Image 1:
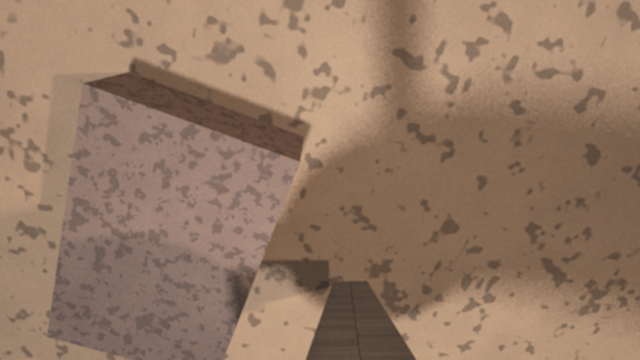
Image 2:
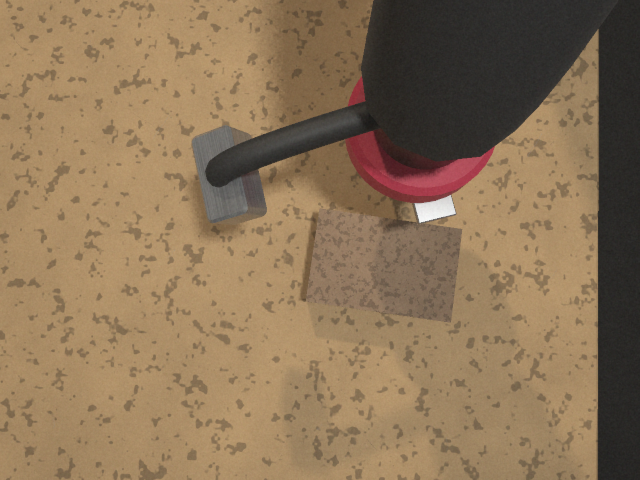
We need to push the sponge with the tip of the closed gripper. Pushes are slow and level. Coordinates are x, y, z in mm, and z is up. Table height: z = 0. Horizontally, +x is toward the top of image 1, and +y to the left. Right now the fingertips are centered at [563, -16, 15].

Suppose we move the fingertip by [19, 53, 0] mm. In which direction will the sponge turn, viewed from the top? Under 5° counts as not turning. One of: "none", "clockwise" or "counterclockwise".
none

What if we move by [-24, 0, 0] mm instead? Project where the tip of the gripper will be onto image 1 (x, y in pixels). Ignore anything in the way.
[347, 339]

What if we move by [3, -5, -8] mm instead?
[359, 274]

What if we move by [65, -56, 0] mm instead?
[523, 136]

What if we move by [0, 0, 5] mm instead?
[350, 303]
